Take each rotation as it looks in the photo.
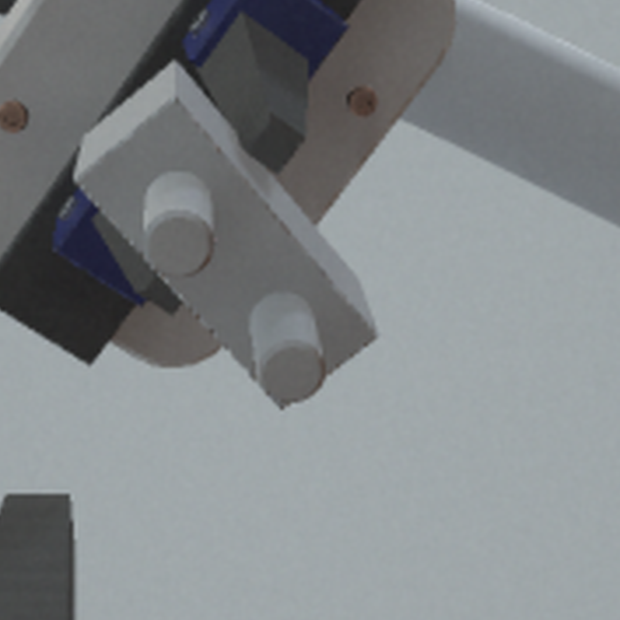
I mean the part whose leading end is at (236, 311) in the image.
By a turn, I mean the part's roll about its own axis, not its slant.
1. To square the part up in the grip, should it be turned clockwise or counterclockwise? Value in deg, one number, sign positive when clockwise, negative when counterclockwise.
-14
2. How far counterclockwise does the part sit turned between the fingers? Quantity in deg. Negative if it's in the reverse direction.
-14
